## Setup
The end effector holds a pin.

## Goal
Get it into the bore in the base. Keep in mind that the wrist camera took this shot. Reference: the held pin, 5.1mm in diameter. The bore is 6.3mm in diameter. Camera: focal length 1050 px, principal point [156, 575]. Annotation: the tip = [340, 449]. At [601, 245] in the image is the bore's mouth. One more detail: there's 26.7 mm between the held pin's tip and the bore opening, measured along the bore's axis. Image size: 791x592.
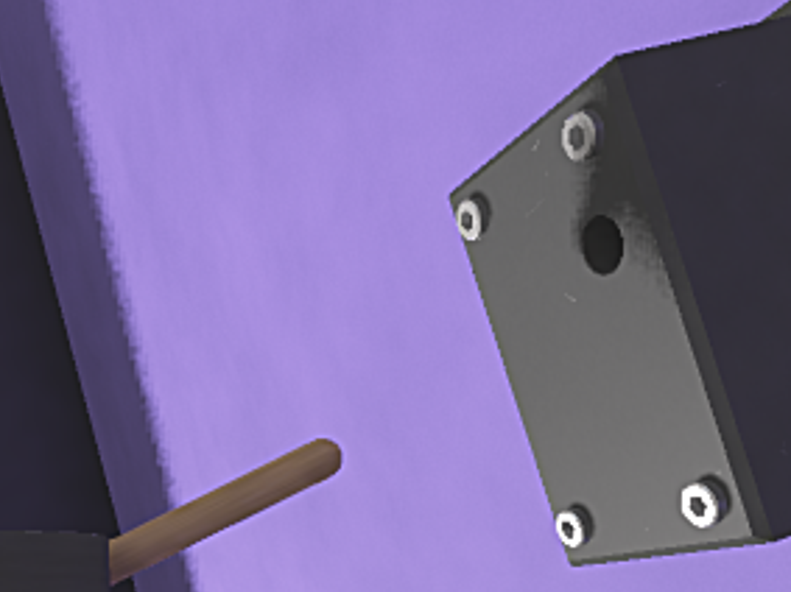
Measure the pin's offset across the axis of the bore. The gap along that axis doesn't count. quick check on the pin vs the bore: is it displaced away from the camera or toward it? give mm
away from the camera, 20.4 mm
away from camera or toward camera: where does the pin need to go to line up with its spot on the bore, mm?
toward camera, 20.4 mm
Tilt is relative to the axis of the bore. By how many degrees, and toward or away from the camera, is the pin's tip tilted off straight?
19 degrees, toward the camera.
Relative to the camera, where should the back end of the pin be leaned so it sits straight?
Toward the camera
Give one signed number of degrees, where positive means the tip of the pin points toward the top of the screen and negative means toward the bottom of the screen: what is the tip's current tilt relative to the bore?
10
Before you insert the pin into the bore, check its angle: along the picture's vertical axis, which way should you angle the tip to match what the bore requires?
Down
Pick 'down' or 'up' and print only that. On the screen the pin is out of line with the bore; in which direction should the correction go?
up
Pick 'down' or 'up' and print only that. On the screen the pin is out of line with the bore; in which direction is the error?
down
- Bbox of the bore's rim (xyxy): [581, 216, 622, 274]
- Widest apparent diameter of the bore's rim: 58 px
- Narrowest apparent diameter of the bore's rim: 40 px
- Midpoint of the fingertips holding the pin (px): [50, 572]
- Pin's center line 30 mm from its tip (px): [124, 556]
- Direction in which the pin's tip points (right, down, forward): [0.89, -0.44, -0.09]
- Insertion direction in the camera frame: [0.92, -0.31, 0.25]
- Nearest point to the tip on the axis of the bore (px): [391, 305]
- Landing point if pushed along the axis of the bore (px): [520, 392]
